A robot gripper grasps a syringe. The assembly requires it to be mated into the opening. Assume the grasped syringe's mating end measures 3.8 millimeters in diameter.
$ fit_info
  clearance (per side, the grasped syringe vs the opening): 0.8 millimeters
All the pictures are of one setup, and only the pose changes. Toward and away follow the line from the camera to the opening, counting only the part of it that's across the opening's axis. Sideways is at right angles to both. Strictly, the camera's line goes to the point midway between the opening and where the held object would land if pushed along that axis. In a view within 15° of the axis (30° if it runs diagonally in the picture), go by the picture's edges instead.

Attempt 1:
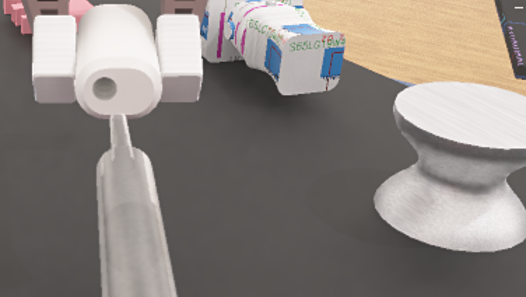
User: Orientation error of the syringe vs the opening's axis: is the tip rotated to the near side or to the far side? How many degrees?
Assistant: 4° to the far side
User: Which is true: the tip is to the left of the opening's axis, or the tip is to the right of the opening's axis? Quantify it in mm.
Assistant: 2.4 mm right
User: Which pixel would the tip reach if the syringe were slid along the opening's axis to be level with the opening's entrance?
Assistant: [115, 70]

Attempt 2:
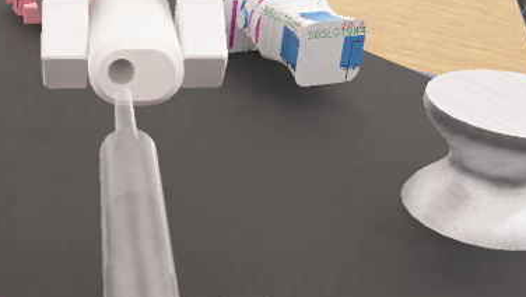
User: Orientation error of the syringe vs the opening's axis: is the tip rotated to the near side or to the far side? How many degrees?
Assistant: 0°
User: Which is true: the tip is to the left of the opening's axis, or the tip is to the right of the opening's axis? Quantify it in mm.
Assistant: 0.1 mm left
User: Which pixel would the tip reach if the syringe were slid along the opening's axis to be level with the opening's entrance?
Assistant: [120, 71]

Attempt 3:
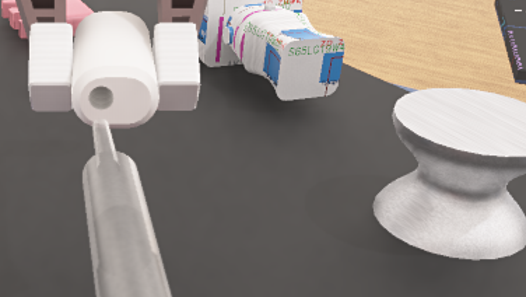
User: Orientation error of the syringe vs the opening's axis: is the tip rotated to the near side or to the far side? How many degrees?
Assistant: 5° to the far side
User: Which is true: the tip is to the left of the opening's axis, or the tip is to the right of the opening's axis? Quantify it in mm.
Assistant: 0.3 mm left
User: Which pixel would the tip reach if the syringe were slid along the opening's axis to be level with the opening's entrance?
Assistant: [99, 80]

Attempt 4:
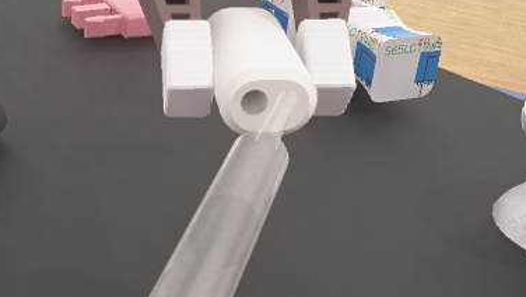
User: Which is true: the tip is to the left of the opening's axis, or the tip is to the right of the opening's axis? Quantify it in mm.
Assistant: 6.0 mm right
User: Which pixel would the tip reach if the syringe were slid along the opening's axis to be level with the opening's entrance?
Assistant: [278, 76]

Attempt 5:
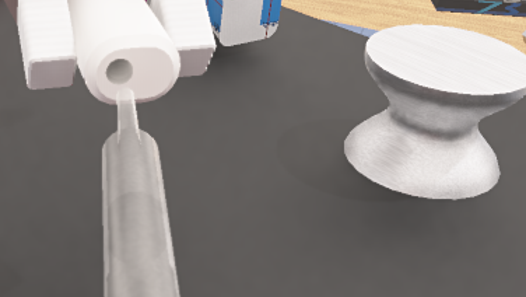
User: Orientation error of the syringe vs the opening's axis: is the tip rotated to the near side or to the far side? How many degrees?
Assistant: 8° to the far side
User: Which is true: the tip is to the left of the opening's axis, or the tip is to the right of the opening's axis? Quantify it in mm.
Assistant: 1.0 mm left
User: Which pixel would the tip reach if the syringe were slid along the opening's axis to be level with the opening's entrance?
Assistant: [116, 77]

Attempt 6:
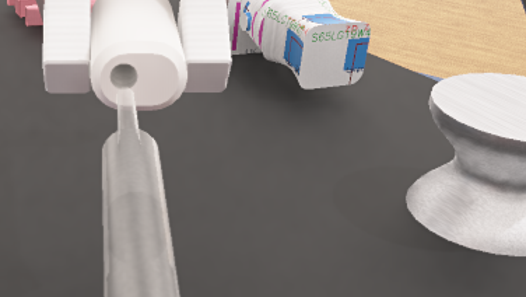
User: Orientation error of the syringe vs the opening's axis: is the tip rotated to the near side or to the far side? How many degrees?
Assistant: 0°
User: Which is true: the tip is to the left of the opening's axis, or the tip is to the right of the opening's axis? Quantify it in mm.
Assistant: 0.0 mm
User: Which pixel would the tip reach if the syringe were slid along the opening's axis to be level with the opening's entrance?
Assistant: [123, 76]

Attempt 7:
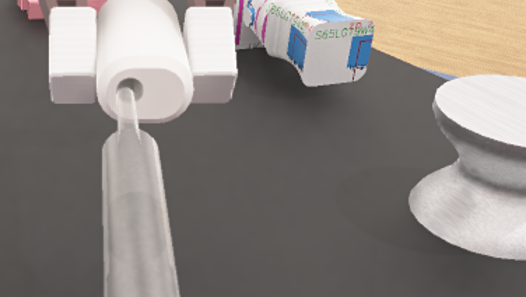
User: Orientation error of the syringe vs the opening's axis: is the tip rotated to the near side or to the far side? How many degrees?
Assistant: 1° to the far side
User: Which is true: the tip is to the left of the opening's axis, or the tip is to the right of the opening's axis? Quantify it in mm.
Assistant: 1.0 mm left
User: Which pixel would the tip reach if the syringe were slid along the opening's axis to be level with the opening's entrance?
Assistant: [123, 77]

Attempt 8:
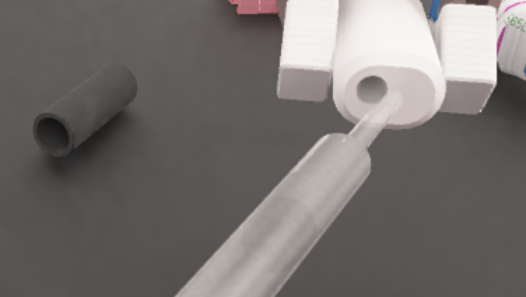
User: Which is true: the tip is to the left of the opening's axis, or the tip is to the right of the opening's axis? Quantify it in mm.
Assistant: 3.3 mm right
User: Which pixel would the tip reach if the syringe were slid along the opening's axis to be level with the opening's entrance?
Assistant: [392, 91]
